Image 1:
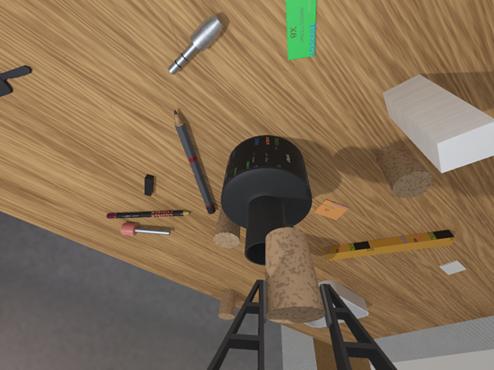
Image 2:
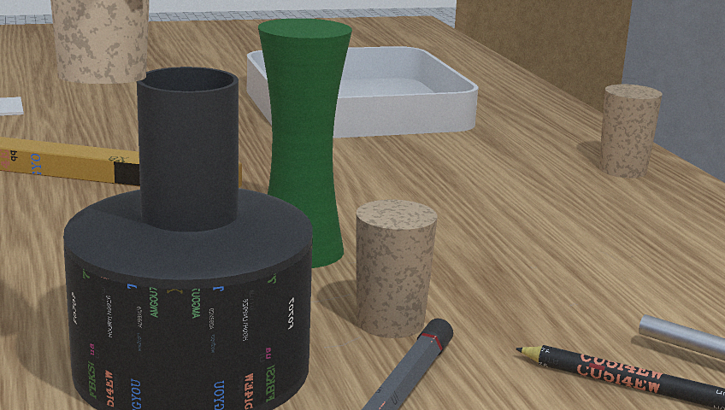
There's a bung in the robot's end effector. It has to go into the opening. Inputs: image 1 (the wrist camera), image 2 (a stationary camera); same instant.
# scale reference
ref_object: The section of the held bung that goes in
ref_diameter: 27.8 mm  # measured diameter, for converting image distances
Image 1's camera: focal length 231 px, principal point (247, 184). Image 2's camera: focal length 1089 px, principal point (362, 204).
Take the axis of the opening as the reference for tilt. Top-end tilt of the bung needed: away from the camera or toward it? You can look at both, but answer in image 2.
The top end needs tilting 5° toward the camera.
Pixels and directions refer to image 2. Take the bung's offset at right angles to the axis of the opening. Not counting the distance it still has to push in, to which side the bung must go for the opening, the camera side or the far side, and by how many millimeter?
To the far side, 11.8 mm.
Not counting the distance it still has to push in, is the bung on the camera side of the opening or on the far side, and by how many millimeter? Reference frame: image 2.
On the camera side, 11.8 mm.
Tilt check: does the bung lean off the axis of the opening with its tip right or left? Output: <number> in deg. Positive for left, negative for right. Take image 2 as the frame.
+1
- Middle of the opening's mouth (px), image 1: (266, 254)
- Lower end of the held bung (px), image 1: (285, 238)
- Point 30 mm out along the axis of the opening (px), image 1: (266, 296)
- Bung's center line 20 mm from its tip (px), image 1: (289, 269)
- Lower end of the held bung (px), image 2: (102, 76)
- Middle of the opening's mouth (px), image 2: (187, 79)
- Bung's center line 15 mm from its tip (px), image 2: (101, 25)
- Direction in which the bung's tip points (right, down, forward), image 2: [-0.04, 0.96, 0.27]
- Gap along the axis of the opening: 4.1 mm
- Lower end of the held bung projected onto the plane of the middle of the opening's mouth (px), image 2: (103, 89)
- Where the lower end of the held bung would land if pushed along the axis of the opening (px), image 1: (285, 233)
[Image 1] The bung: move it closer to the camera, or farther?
Farther
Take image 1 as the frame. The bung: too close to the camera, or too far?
Too close
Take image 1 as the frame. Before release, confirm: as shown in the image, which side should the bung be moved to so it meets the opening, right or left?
Left
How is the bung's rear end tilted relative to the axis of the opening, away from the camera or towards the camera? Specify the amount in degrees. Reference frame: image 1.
Away, 5°
